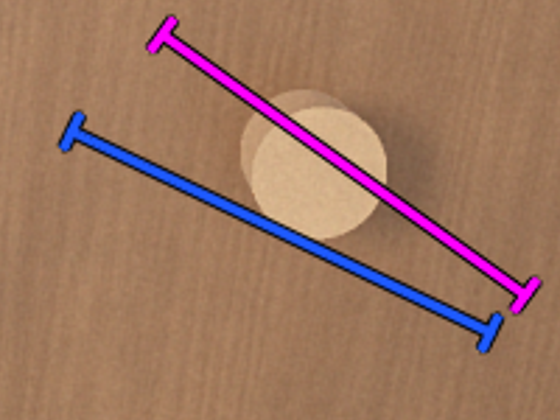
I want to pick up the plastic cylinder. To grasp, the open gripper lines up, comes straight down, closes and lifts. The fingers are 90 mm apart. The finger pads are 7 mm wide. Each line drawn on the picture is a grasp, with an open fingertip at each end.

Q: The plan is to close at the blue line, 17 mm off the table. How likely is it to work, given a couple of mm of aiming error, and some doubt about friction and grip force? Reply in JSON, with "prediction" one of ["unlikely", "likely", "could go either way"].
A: {"prediction": "unlikely"}
